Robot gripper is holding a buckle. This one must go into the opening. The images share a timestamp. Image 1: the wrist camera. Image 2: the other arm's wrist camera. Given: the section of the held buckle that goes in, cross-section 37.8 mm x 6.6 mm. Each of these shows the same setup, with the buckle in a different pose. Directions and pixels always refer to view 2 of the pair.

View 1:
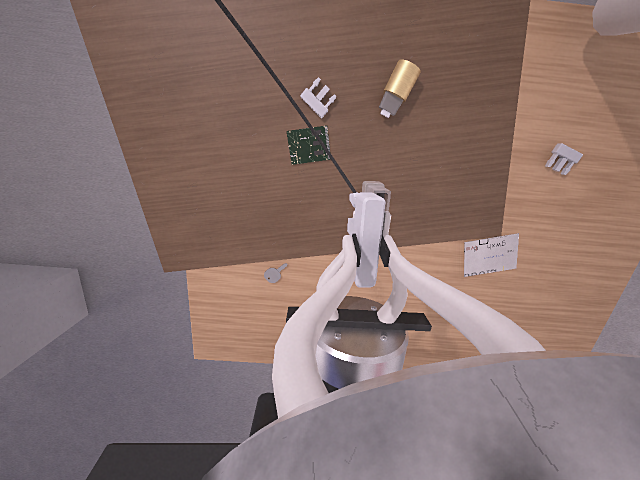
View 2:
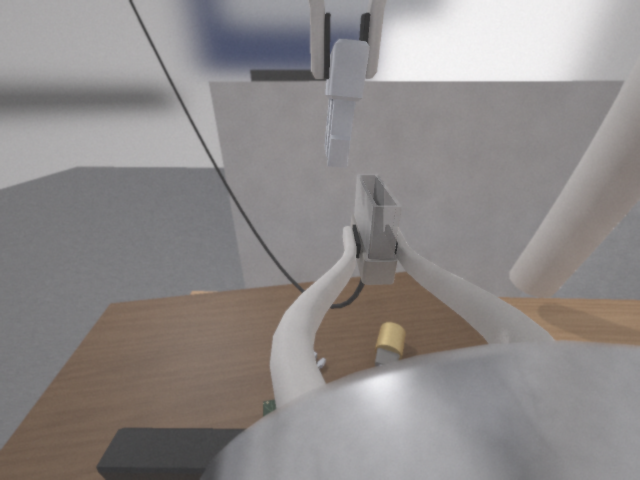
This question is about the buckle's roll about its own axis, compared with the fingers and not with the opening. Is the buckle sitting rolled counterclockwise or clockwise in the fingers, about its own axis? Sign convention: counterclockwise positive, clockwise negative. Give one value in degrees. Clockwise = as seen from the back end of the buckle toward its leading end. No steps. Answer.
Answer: -2

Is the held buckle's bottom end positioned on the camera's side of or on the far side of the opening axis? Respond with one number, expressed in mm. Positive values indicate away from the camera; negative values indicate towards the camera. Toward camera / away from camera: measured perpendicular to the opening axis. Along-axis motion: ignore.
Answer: 0.5

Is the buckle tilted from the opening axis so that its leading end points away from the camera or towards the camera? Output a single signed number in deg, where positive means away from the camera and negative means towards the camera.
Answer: -1
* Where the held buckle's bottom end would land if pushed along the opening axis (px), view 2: x=333, y=185

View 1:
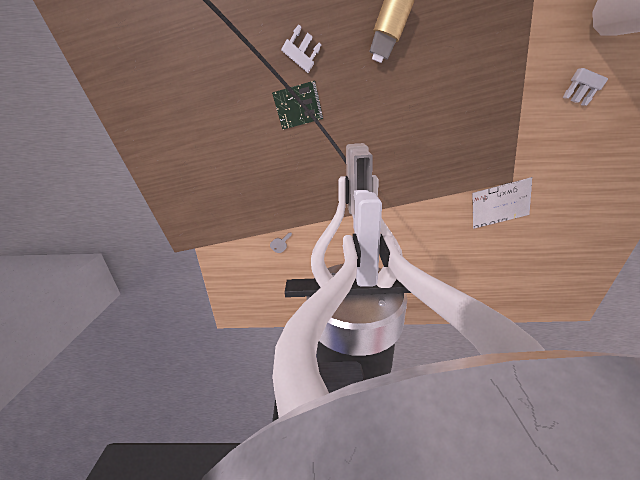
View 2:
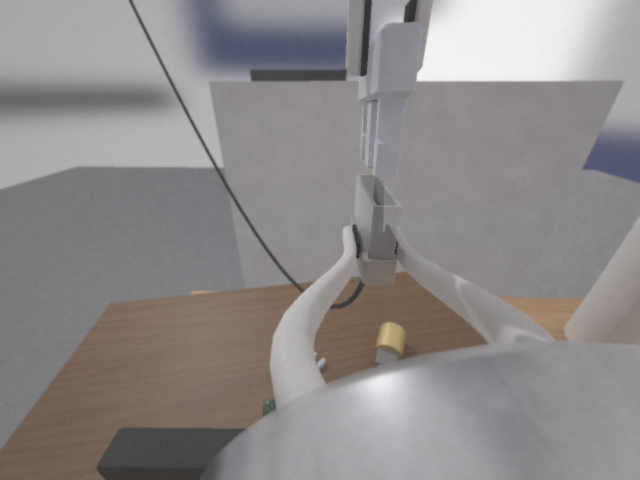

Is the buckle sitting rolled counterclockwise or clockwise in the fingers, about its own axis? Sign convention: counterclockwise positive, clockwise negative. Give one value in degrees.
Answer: 3

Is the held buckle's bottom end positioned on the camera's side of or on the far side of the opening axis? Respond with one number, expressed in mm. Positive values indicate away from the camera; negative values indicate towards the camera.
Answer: -12.8

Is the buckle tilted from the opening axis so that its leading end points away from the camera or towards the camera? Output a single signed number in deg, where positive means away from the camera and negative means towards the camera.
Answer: -4
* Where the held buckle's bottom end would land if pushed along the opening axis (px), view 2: x=372, y=198
